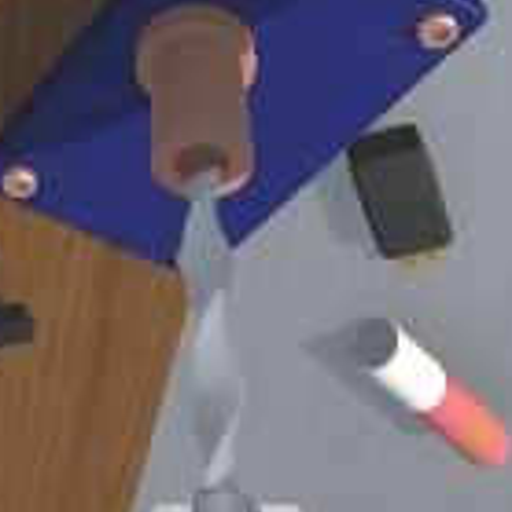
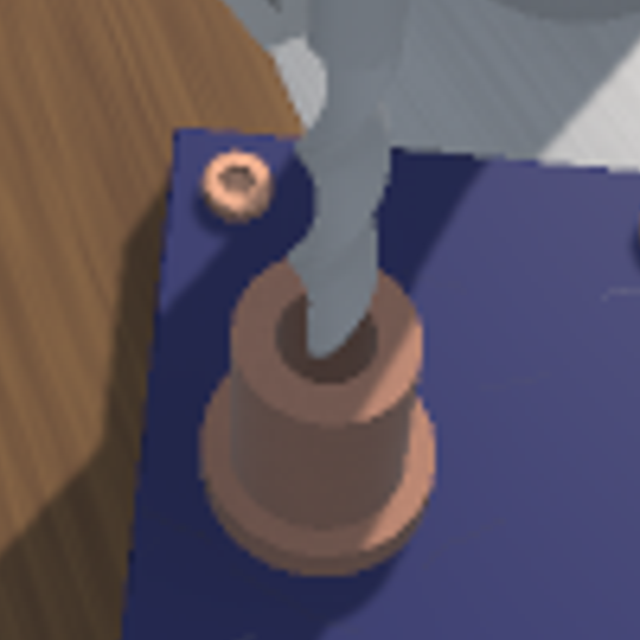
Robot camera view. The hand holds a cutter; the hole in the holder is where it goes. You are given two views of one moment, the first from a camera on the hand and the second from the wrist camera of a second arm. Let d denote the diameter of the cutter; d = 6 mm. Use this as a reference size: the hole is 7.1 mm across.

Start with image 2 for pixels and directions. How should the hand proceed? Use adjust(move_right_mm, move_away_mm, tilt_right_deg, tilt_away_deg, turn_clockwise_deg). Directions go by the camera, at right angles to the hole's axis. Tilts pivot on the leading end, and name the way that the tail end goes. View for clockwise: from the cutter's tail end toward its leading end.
adjust(0.0, 0.0, 0, 0, 0)
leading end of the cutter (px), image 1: (202, 181)
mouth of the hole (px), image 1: (202, 163)
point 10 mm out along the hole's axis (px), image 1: (205, 227)
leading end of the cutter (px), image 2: (327, 319)
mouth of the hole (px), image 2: (326, 337)
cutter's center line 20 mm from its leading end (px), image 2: (340, 179)
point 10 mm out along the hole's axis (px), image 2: (332, 270)
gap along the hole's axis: 2.8 mm
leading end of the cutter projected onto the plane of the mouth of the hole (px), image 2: (326, 337)
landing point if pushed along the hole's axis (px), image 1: (201, 163)
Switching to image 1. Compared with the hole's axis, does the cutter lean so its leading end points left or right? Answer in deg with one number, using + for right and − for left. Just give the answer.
0.0
